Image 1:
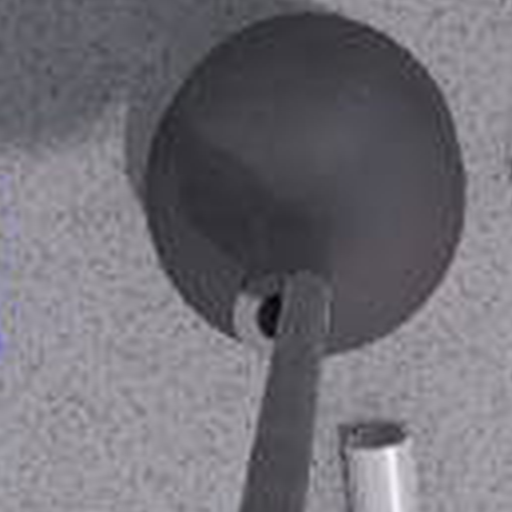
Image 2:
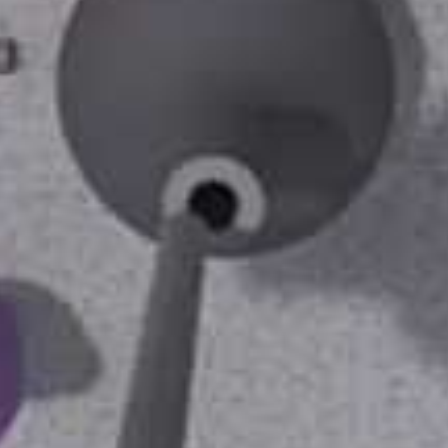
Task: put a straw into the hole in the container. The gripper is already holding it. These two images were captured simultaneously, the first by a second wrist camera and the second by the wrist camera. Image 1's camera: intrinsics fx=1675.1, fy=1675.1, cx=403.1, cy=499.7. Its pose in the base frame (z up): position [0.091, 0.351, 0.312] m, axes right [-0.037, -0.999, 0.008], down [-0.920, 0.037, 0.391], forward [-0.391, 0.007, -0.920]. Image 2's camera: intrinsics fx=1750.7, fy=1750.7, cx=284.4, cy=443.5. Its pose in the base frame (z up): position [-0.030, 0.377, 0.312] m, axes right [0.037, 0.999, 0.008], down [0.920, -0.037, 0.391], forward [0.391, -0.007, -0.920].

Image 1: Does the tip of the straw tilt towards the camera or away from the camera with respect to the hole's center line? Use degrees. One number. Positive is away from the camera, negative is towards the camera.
0
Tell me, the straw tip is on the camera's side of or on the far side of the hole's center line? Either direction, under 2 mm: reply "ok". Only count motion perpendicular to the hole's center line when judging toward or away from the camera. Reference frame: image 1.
camera's side
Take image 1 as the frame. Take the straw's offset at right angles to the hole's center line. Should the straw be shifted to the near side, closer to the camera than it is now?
No
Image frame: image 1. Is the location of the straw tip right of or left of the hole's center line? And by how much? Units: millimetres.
3 mm right
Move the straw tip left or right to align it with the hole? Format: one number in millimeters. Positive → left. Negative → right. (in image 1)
3
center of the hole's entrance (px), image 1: (281, 317)
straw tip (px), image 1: (307, 294)
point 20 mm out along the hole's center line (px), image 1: (271, 366)
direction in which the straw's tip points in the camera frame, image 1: [-0.01, -0.39, 0.92]
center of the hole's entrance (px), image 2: (213, 205)
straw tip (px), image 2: (184, 234)
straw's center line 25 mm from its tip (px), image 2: (174, 298)
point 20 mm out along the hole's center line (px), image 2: (207, 252)
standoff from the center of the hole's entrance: 1 mm
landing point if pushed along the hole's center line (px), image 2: (185, 232)
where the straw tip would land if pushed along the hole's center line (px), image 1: (307, 292)
